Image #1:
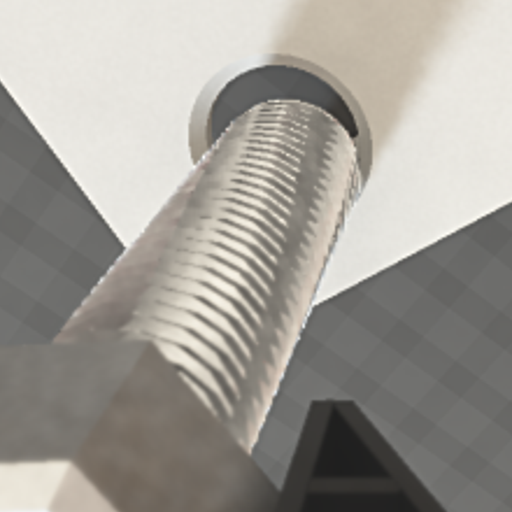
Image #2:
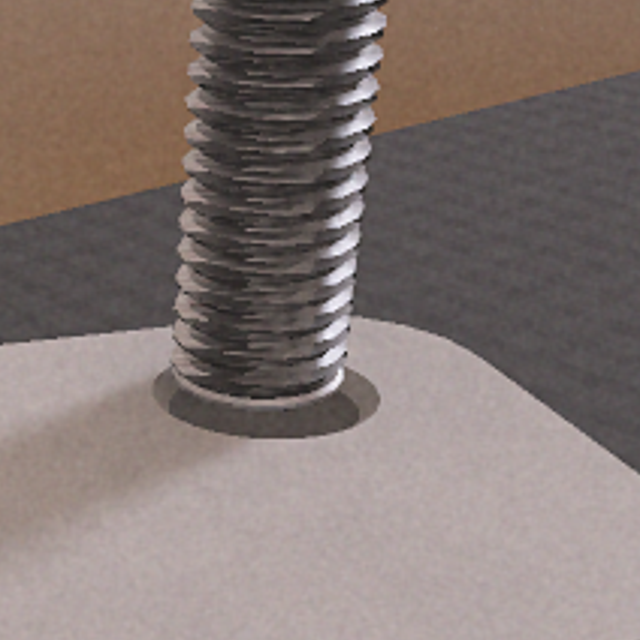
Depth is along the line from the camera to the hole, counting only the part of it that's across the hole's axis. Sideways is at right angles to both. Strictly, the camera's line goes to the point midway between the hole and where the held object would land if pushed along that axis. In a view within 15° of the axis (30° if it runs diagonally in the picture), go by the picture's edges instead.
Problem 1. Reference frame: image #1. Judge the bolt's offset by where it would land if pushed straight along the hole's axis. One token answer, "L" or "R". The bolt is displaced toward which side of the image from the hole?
R
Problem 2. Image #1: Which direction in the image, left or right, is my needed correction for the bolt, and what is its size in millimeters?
Left, 2.6 mm
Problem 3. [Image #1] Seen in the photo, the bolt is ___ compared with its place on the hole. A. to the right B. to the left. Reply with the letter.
A
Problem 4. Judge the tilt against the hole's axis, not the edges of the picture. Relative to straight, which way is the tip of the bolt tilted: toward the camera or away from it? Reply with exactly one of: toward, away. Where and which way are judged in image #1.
away
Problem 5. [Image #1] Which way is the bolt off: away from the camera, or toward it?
away
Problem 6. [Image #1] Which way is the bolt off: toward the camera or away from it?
Away from the camera, 1.7 mm.
